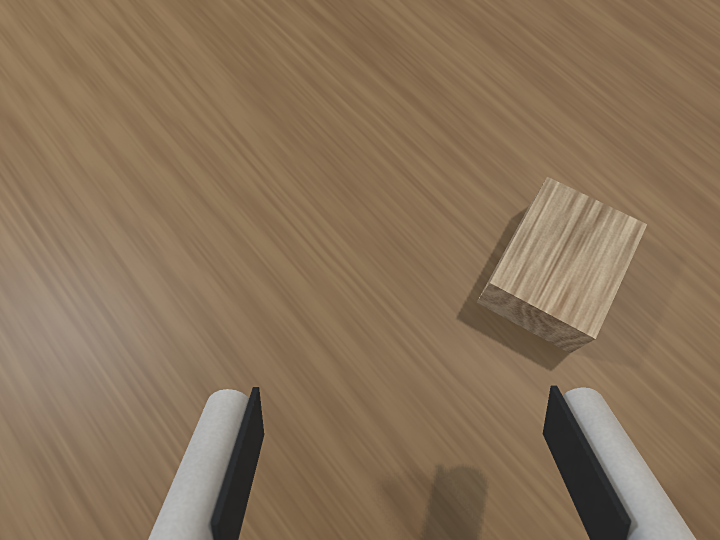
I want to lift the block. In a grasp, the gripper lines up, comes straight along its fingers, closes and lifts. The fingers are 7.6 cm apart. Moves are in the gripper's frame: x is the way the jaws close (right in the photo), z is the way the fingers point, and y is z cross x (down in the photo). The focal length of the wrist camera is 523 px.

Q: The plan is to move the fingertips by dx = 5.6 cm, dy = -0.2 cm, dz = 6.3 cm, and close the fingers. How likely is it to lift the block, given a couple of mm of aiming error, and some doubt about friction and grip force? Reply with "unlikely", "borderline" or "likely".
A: likely
